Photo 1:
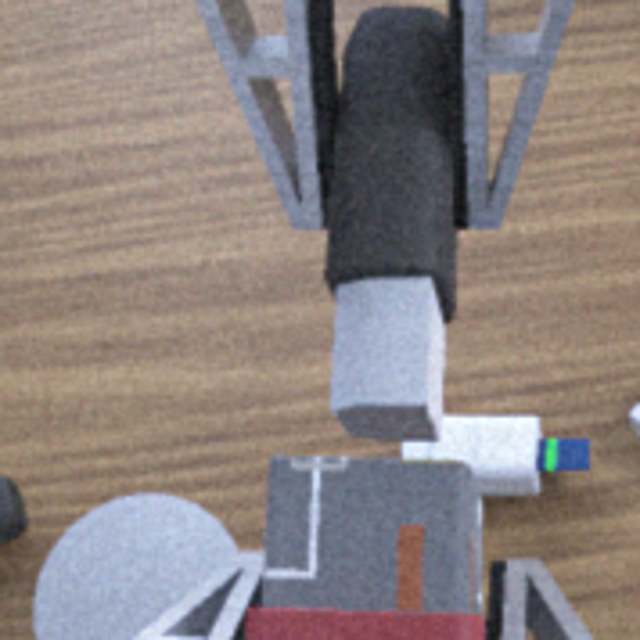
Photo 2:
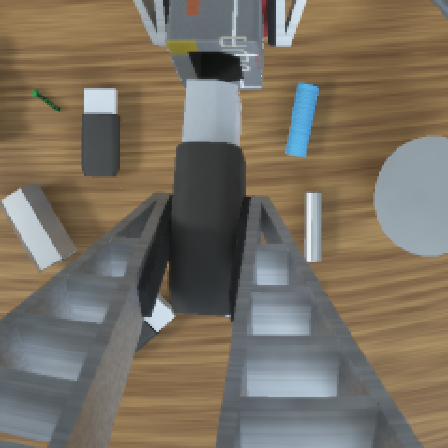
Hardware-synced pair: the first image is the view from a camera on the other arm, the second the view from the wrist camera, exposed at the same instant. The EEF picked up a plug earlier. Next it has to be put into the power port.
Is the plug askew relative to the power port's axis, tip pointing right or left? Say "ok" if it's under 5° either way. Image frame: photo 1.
ok
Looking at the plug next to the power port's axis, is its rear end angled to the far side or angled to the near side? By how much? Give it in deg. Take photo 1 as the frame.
0°
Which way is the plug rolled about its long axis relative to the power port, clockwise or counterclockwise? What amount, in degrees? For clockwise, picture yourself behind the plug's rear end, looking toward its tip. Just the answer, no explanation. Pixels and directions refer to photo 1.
0°
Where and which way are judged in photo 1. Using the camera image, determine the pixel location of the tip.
[386, 425]
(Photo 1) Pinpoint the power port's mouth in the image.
[384, 481]
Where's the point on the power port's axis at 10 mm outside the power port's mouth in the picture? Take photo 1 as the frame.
[387, 401]
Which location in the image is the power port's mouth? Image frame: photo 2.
[217, 68]
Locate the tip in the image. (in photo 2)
[216, 94]
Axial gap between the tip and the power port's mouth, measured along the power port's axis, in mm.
7.0 mm
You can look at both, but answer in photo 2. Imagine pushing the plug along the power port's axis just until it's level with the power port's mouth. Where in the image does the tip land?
[217, 68]
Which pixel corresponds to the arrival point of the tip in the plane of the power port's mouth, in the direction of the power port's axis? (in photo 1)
[384, 481]
